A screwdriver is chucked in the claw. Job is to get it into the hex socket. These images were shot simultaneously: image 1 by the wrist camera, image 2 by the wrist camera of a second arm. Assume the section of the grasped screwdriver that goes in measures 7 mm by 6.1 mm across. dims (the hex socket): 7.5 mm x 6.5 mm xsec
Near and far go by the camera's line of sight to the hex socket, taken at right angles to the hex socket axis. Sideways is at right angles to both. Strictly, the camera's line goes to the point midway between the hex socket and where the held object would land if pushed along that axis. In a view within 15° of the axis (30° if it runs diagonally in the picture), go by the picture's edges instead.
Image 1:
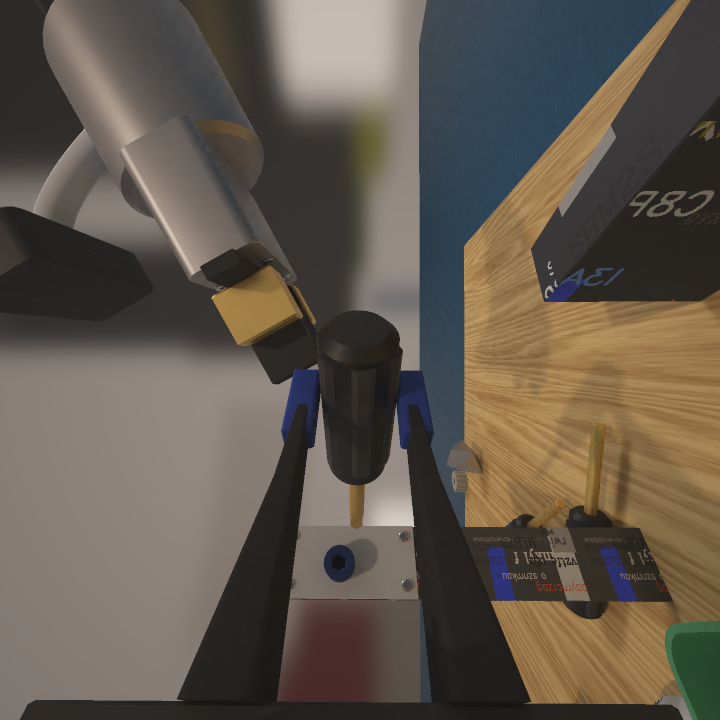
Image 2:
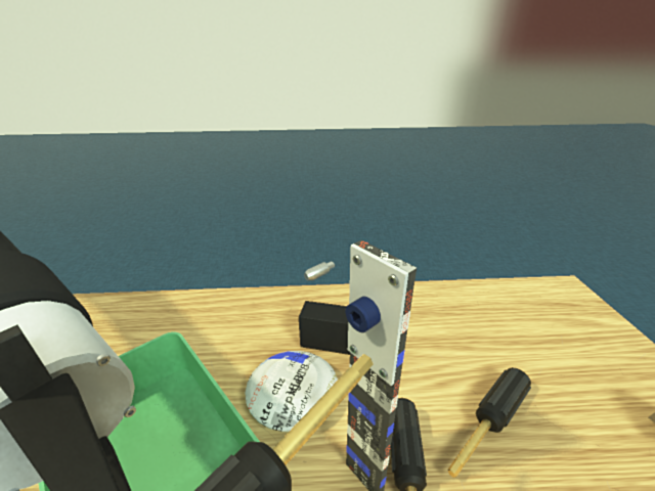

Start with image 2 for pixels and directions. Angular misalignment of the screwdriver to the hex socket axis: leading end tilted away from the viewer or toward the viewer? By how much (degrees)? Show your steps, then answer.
Leading end at (367, 359)
50 mm back along its center line: (289, 445)
If it were straight, that would be at (275, 428)
The difference has a component of 2.7 px toward the viewer
At about 0.72 px/mm, that's 2.7 / 0.72 = 3.8 mm
Its tail end leans asin(3.8 / 50) = 4° that way, so its leading end points away from the viewer
Answer: away, 4°

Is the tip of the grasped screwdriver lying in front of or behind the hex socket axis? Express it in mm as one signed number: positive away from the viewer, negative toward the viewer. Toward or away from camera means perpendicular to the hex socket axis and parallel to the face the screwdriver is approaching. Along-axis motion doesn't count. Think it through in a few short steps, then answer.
Leading end at (367, 359), hex socket at (355, 318)
Gap along the axis ≈ 8.5 mm
Pushed straight in, it lands at (379, 350)
Its miss has a component of 2.2 px toward the viewer
Scale that way ≈ 1.13 px/mm
Offset = 2.2 / 1.13 = 1.9 mm
Answer: -1.9

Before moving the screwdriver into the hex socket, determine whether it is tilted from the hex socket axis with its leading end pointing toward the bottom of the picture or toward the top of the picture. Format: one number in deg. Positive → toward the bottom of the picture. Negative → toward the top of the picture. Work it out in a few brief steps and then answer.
Leading end at (367, 359)
50 mm back along its center line: (289, 445)
If it were straight, that would be at (275, 428)
The difference has a component of 21.1 px toward the bottom of the picture
At about 2.91 px/mm, that's 21.1 / 2.91 = 7.3 mm
Its tail end leans asin(7.3 / 50) = 8° that way, so its leading end points toward the top of the picture
Answer: -8
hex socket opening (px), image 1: (339, 561)
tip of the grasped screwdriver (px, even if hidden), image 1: (356, 522)
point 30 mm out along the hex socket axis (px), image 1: (335, 551)
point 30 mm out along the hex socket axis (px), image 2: (307, 349)
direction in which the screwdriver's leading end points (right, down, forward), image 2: [0.64, -0.40, 0.65]
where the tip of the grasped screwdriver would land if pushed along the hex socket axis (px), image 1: (356, 526)

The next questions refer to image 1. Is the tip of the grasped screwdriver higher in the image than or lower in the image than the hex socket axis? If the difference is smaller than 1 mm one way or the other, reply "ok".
higher
